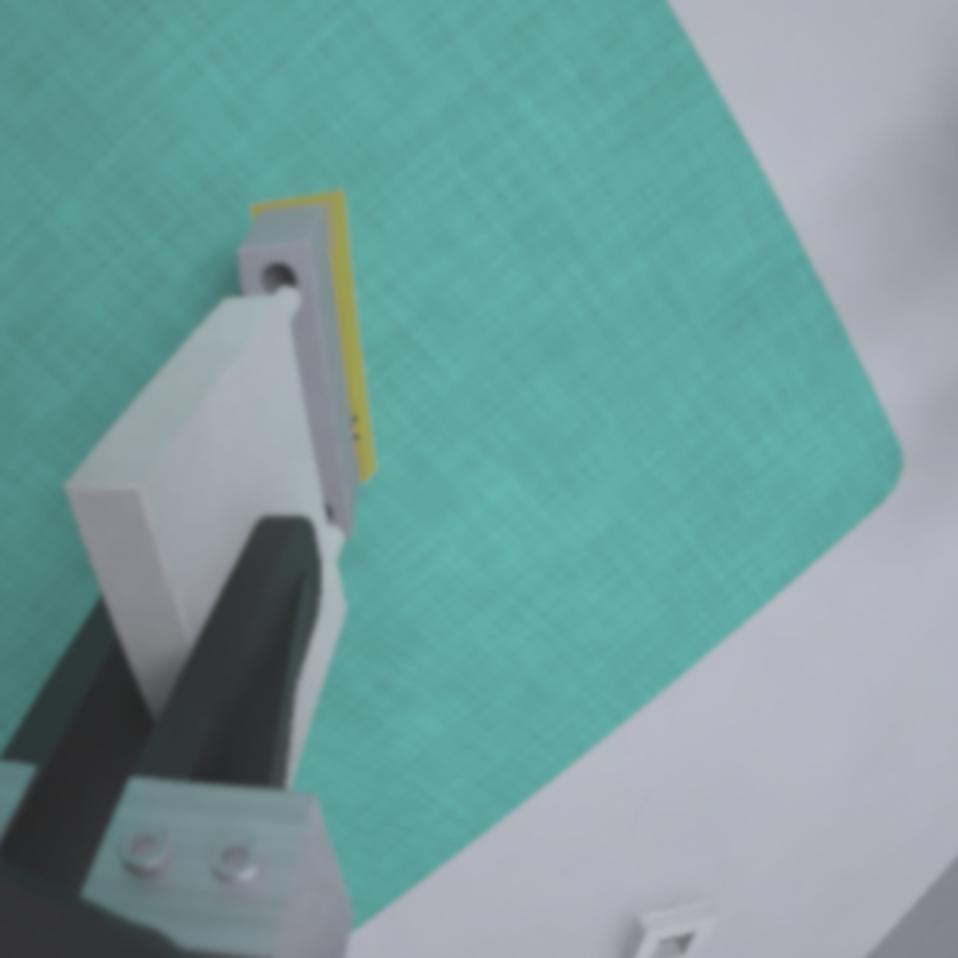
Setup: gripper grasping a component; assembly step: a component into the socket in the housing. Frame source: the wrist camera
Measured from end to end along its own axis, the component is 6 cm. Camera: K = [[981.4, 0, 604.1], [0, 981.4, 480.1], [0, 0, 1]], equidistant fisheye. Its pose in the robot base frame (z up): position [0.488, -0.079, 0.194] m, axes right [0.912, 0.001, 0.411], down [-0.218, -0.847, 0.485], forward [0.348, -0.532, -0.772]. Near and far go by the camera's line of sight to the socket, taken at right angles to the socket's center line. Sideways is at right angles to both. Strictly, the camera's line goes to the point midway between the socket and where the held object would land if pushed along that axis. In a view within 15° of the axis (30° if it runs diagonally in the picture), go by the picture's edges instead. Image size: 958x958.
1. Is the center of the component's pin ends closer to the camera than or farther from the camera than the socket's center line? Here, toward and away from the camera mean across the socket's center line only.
farther
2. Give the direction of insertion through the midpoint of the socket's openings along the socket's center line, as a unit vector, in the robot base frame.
[0.26, 0.00, -0.97]
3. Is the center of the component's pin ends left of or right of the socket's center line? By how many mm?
2.8 mm right
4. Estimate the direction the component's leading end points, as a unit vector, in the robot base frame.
[0.41, -0.01, -0.91]
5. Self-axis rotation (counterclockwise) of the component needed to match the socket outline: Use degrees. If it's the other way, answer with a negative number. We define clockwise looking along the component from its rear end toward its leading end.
-1
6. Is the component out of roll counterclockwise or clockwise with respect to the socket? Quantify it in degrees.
1 degree counterclockwise
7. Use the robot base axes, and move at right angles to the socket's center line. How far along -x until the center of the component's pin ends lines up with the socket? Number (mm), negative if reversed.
2.2
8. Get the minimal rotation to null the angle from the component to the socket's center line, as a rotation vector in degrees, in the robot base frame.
[1, 9, 0]
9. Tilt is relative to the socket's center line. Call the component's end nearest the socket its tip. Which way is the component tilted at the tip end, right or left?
Right
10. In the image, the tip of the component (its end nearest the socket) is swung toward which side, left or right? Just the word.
right
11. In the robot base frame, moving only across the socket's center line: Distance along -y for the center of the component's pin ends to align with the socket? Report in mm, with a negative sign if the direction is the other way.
-1.9
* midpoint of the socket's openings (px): (296, 405)
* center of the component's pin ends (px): (310, 424)
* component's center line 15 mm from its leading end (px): (283, 474)
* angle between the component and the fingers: 0 degrees
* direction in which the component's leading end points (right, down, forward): [0.00, -0.52, 0.85]
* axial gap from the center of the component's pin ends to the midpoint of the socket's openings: 3.1 mm
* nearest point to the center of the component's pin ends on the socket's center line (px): (294, 414)
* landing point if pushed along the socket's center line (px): (312, 414)
